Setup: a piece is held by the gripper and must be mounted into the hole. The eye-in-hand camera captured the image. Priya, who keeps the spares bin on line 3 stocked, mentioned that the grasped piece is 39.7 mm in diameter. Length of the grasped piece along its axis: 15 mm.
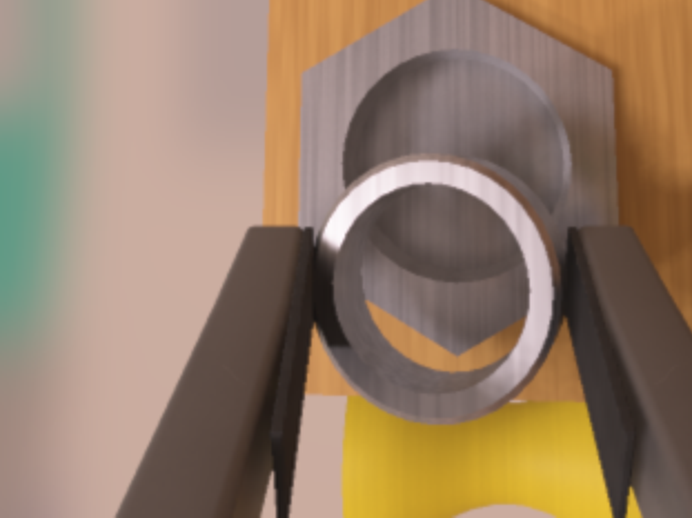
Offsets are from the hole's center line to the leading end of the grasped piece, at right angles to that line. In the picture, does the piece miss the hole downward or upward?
It misses downward in the picture.

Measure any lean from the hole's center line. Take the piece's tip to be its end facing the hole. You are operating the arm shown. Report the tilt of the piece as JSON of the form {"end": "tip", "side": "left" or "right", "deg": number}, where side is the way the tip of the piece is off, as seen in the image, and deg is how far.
{"end": "tip", "side": "right", "deg": 9}
